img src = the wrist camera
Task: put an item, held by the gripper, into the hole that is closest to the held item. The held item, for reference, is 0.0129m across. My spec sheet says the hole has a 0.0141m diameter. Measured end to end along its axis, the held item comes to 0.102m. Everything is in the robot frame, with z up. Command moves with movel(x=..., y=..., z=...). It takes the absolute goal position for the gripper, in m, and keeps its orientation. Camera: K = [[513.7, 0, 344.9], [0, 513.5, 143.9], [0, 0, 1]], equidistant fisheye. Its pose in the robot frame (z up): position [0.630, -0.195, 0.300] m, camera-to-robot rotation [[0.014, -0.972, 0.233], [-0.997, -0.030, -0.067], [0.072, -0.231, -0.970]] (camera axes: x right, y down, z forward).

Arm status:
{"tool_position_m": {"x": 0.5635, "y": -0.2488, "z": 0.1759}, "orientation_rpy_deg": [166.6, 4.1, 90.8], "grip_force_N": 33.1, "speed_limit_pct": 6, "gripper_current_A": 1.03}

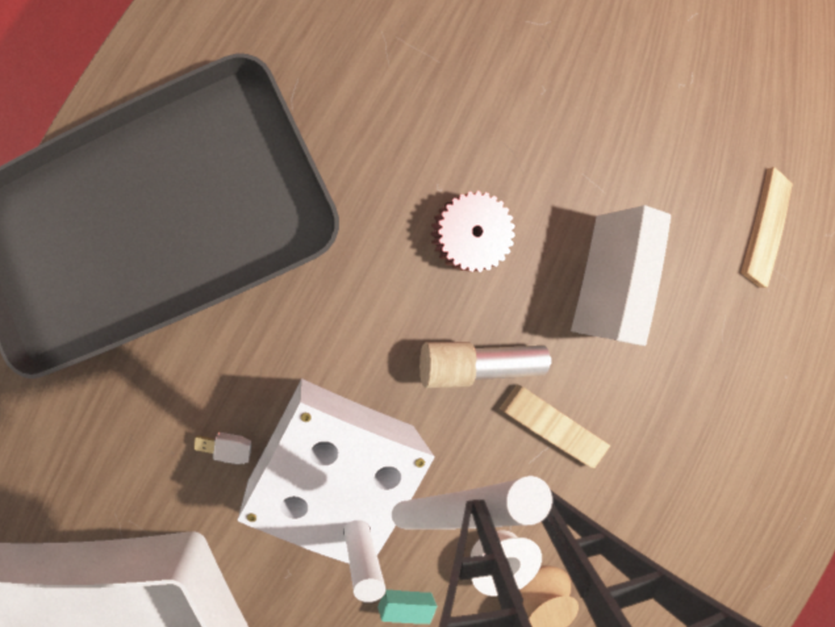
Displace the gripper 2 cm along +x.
movel(x=0.5835, y=-0.2488, z=0.1759)

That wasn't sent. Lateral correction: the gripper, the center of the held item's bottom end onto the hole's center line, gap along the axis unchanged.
movel(x=0.5626, y=-0.2480, z=0.1759)

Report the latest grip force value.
33.1 N
